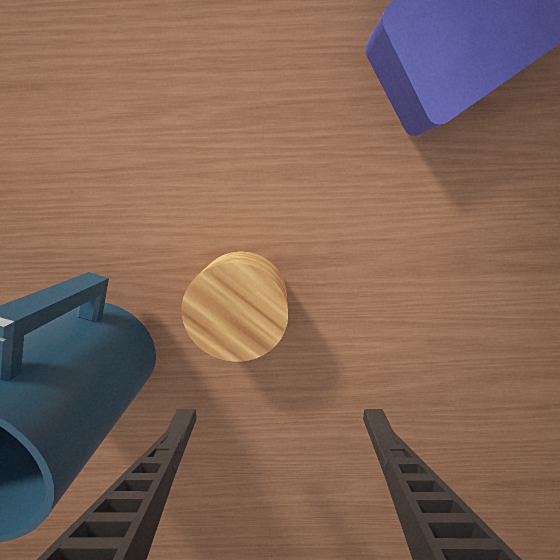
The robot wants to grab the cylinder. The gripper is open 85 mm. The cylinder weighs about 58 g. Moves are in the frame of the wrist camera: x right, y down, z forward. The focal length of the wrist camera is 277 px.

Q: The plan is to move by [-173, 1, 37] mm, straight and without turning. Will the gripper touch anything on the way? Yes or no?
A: Yes

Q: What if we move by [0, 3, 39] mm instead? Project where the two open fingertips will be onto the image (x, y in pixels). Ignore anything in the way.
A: [214, 389] and [345, 390]

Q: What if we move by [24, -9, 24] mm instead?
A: [249, 379] and [391, 379]
